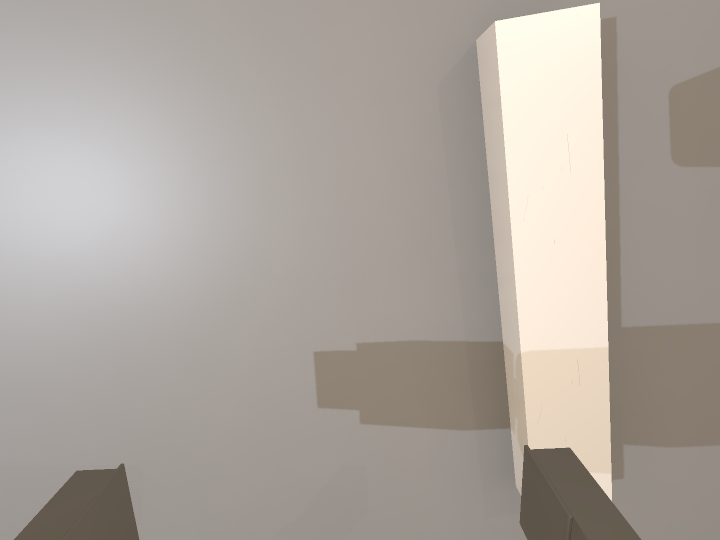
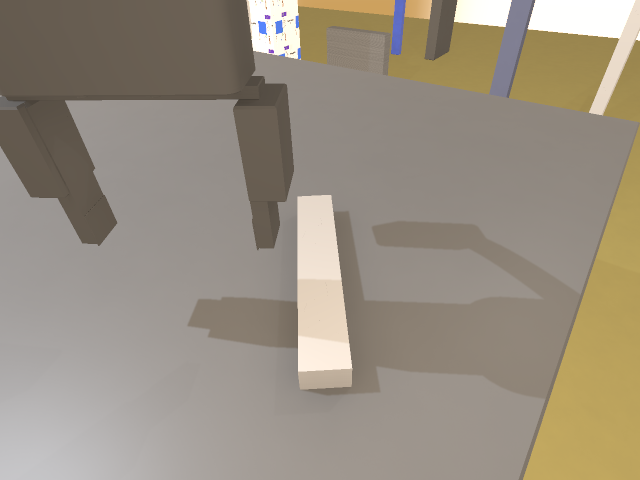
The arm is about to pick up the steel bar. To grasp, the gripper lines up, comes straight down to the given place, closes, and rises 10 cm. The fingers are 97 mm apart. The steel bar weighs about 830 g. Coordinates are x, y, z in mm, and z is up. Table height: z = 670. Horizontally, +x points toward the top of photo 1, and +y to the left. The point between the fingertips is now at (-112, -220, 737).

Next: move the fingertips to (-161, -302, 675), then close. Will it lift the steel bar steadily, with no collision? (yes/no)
no
